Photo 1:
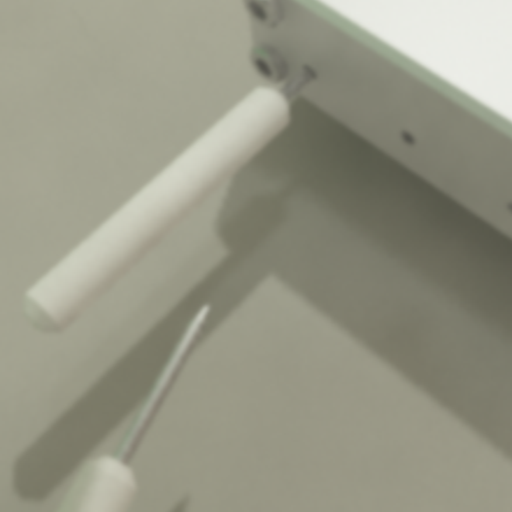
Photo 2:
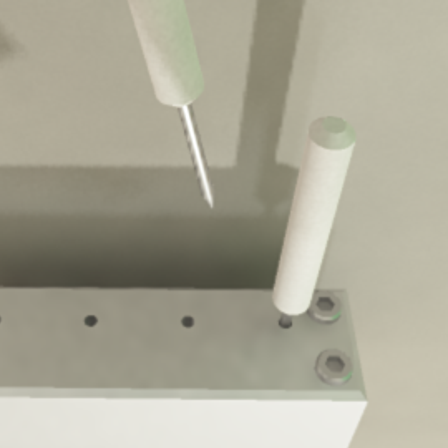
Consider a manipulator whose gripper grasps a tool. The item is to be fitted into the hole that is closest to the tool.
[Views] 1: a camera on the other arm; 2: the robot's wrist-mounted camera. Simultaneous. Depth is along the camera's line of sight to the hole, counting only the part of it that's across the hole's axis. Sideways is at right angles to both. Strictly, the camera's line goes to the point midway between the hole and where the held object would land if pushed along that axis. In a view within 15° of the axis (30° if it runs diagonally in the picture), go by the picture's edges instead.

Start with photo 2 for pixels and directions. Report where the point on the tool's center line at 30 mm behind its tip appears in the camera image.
(169, 49)
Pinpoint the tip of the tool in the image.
(212, 207)
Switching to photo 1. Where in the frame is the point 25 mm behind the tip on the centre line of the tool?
(103, 490)
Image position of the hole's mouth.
(407, 137)
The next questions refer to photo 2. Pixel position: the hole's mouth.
(187, 321)
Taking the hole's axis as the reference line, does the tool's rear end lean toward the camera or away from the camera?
away
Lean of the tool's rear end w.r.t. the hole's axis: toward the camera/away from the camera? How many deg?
away, 5 degrees
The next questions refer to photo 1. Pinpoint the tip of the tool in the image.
(208, 305)
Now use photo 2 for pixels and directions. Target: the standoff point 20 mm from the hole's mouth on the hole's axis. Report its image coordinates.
(193, 259)
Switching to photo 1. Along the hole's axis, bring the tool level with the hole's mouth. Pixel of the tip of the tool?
(398, 118)
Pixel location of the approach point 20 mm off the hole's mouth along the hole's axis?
(313, 231)
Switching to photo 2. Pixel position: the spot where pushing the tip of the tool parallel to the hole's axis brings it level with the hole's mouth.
(198, 334)
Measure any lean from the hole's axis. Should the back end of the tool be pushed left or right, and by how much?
Right, 15°
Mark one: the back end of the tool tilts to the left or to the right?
left
